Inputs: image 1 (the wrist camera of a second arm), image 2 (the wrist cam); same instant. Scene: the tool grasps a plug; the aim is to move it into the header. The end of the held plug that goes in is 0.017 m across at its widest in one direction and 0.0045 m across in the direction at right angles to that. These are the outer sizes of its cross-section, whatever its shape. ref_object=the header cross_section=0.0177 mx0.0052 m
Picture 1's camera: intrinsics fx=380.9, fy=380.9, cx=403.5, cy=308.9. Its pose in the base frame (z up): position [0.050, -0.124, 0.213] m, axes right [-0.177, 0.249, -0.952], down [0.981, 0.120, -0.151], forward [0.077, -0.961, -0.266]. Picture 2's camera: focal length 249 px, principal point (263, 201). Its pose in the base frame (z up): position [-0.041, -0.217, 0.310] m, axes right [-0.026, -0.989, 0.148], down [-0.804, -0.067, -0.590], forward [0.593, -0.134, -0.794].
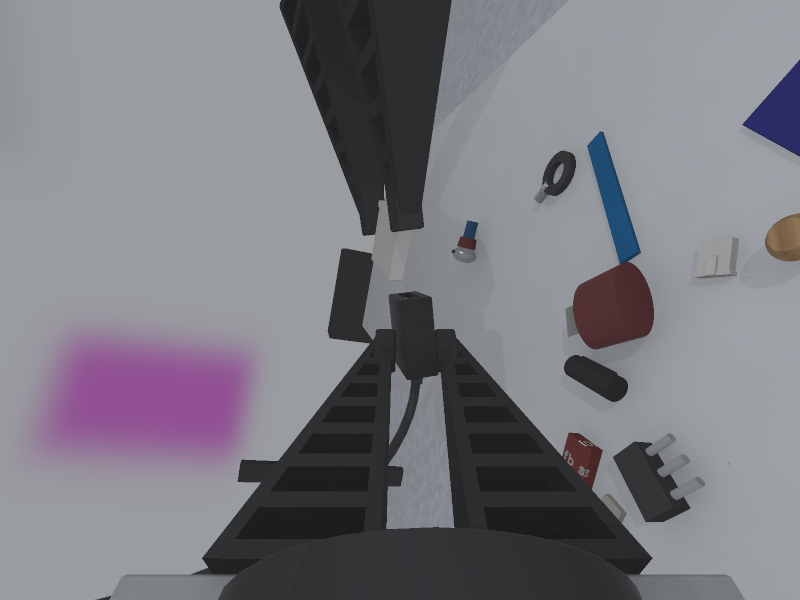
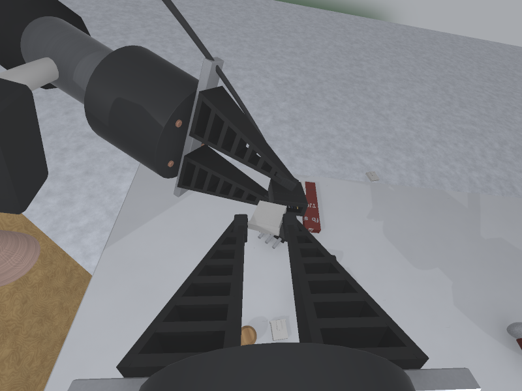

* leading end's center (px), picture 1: (385, 270)
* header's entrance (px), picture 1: (408, 295)
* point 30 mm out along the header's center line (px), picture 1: (400, 211)
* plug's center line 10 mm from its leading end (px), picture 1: (391, 240)
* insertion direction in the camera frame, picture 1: [0.10, 0.98, 0.15]
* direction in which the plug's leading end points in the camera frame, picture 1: [-0.18, 0.88, 0.43]
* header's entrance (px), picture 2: (289, 208)
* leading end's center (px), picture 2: (273, 205)
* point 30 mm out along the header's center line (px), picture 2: (297, 240)
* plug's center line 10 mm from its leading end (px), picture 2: (268, 217)
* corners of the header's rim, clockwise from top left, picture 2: (278, 204), (303, 207), (300, 213), (276, 210)
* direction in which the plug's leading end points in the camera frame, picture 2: [0.32, -0.68, 0.66]
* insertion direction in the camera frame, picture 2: [-0.07, -0.61, 0.79]
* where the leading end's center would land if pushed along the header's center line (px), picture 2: (271, 195)
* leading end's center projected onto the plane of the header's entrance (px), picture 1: (389, 303)
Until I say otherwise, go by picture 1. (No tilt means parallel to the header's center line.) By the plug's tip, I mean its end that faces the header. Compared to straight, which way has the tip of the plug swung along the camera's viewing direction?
Away from the camera
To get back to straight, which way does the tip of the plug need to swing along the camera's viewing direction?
Toward the camera
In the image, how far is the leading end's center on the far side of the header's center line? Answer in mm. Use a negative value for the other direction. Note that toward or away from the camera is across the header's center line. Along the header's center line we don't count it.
-16
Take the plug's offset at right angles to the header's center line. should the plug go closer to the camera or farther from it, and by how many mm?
farther from the camera, 16 mm
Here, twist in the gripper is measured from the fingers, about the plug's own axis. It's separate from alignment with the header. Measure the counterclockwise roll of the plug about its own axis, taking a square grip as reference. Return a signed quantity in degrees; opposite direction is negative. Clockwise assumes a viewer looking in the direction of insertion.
+2
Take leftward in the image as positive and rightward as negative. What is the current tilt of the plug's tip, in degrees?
16°
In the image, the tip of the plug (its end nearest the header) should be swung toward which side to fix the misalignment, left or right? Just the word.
right
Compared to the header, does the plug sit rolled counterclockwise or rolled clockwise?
counterclockwise
